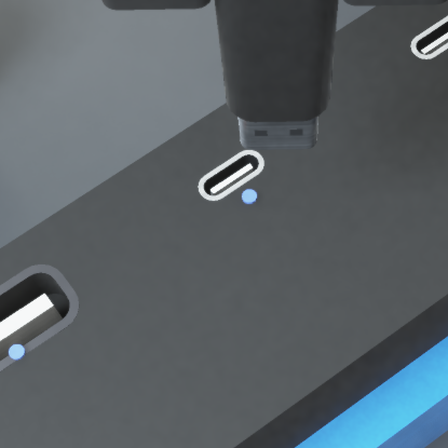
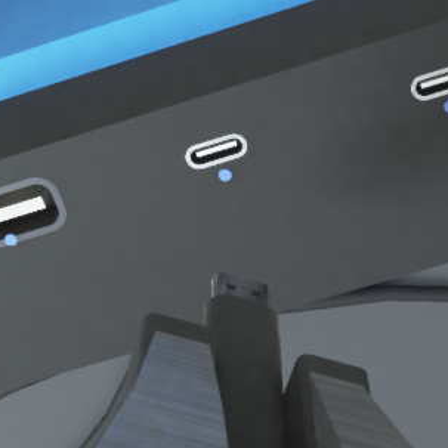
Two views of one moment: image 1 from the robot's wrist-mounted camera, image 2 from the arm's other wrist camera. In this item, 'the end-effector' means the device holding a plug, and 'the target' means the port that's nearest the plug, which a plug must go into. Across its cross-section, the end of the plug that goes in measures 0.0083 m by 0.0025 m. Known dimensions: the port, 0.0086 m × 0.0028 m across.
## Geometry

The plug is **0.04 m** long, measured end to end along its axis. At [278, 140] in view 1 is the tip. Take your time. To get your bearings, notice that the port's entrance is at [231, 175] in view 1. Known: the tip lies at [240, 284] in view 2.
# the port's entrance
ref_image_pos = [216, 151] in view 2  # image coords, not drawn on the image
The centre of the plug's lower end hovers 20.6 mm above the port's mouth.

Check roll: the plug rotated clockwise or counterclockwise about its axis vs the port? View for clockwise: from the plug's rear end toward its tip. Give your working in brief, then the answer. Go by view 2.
Across its tip, its midline runs from [213, 276] to [268, 291]
Matched to the port, that would run from [213, 291] to [268, 276]
So it's rolled about 36° clockwise
Answer: clockwise

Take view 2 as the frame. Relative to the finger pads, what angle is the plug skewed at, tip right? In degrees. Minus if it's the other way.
0

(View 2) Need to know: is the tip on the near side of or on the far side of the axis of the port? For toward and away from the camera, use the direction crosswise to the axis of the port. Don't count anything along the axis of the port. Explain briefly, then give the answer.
View 2: tip at [240, 284], port at [216, 151]
View 1: tip at [278, 140], port at [231, 175]
Let g be the gap along the axis, d the offset away from view 2's camera, and s the offset to the right in view 2
s ≈ 3.9 mm
In view 2 it looks 18.4 mm out along the axis: 0.46 g + 0.89 d - 0.02 s = 18.4
In view 1 it looks 3.0 mm out along the axis: 0.53 g - 0.84 d + 0.14 s = 3.0
Solving: g = 20.6 mm, d = 10.1 mm
Answer: far side
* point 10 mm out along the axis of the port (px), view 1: [225, 130]
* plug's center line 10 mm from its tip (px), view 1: [277, 79]
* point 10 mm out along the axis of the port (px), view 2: [215, 183]
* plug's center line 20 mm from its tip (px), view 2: [241, 377]
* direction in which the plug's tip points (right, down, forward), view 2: [0.03, -0.29, 0.96]
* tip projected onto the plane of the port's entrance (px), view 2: [240, 208]
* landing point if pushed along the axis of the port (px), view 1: [280, 232]
